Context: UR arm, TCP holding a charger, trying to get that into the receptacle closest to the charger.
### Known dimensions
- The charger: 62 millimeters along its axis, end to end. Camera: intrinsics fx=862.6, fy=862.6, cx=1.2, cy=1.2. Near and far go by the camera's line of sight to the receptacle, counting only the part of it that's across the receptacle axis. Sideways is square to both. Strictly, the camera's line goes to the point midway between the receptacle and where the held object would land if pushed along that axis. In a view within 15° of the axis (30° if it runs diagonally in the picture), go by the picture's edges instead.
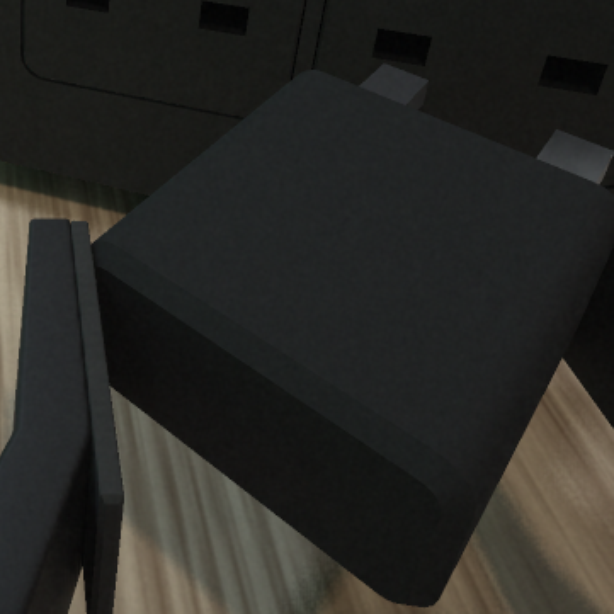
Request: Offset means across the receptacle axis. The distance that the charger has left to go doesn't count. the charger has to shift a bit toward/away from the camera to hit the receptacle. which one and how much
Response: toward, 1.1 mm
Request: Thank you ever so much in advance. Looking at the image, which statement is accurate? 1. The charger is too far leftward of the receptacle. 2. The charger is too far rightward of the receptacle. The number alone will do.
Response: 1
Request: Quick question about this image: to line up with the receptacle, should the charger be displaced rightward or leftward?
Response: It should be displaced rightward.
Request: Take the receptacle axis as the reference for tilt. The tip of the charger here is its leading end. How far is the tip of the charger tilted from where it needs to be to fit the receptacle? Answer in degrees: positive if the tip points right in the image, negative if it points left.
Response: +23°
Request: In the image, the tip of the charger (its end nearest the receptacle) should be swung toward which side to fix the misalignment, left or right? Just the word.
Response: left
